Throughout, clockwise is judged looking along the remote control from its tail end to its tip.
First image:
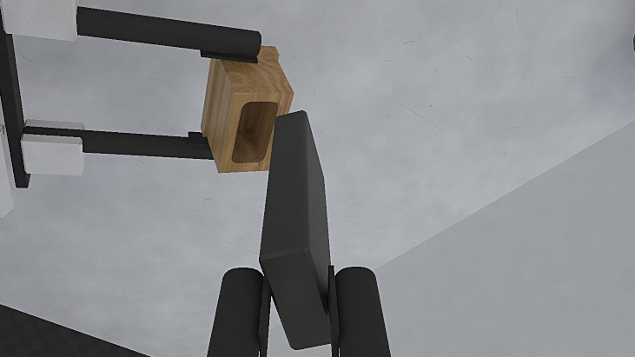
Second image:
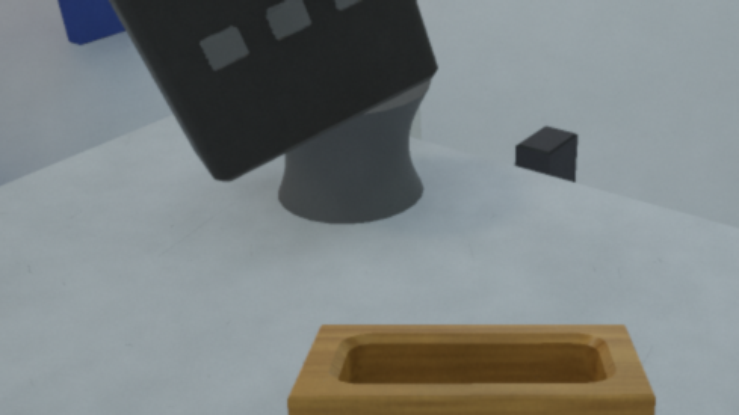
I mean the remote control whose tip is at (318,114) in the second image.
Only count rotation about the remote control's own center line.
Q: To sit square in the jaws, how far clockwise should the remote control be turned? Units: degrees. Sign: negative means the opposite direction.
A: 14
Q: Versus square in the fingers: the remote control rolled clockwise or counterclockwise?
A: counterclockwise
